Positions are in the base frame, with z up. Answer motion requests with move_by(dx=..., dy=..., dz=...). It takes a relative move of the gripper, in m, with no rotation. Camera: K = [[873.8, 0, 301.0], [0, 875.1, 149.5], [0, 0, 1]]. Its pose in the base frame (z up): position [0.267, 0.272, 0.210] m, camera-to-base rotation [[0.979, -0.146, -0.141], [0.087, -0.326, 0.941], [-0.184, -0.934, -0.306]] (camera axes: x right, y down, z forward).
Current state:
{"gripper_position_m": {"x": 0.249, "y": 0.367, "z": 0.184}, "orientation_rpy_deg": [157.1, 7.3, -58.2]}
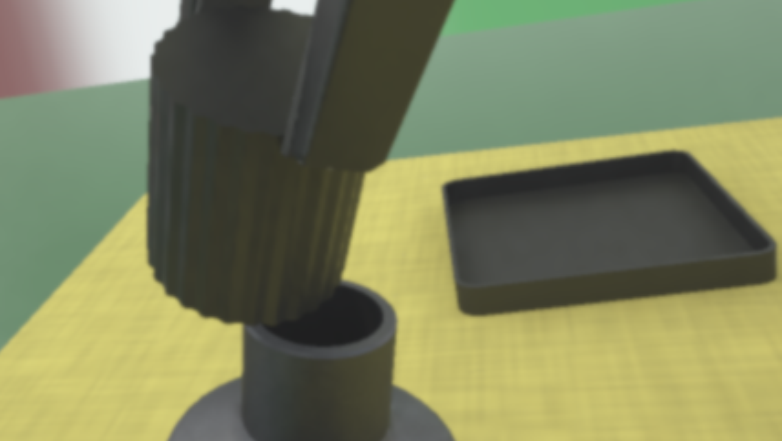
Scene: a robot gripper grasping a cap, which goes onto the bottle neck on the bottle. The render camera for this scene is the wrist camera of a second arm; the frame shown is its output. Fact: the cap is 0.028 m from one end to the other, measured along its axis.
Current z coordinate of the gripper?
0.184 m
